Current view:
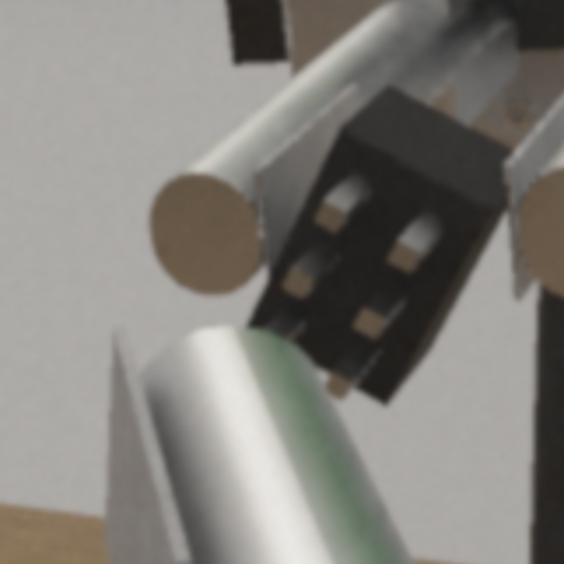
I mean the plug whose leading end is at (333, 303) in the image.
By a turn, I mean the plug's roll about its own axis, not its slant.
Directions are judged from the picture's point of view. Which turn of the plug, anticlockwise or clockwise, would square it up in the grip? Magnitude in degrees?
anticlockwise, 31 degrees

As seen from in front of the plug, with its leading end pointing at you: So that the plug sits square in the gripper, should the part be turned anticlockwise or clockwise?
anticlockwise
